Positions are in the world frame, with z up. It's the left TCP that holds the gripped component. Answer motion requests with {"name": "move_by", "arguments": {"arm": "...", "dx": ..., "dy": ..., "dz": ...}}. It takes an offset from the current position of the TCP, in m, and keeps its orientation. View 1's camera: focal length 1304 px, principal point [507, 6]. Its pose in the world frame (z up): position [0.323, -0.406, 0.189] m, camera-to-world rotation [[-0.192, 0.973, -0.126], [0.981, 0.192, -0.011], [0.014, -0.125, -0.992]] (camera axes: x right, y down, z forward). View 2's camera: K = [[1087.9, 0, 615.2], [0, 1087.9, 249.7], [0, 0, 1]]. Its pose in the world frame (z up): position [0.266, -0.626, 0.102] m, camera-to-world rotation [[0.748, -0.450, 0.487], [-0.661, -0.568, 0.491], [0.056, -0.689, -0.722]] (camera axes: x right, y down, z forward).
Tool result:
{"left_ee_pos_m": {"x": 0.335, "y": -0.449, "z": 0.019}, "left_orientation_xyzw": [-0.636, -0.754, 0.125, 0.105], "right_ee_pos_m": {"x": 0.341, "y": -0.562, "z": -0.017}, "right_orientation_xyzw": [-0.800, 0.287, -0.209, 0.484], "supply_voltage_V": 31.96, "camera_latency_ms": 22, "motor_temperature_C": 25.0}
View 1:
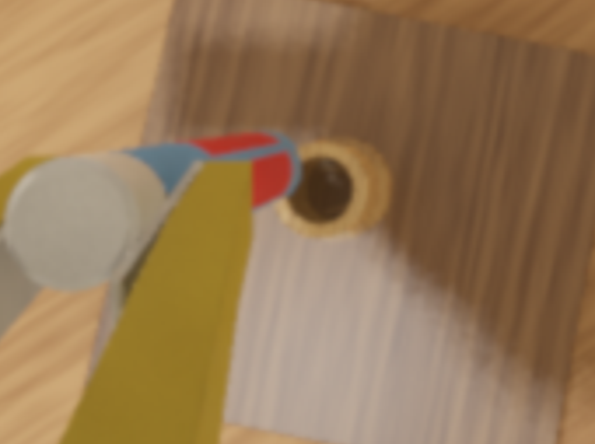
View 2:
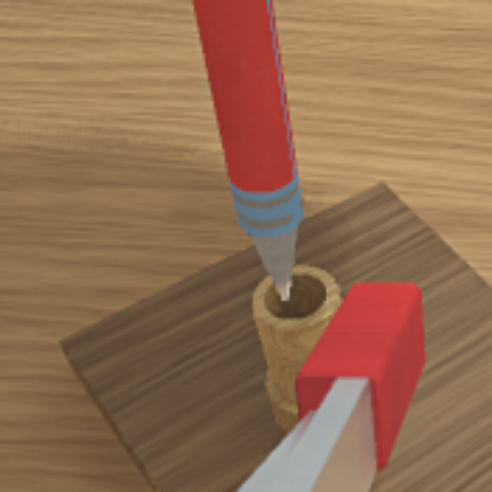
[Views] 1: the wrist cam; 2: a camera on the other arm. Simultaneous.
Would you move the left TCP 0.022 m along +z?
{"name": "move_by", "arguments": {"arm": "left", "dx": 0.000, "dy": 0.000, "dz": 0.022}}

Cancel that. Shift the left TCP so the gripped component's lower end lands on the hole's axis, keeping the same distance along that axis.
{"name": "move_by", "arguments": {"arm": "left", "dx": 0.005, "dy": 0.007, "dz": 0.000}}
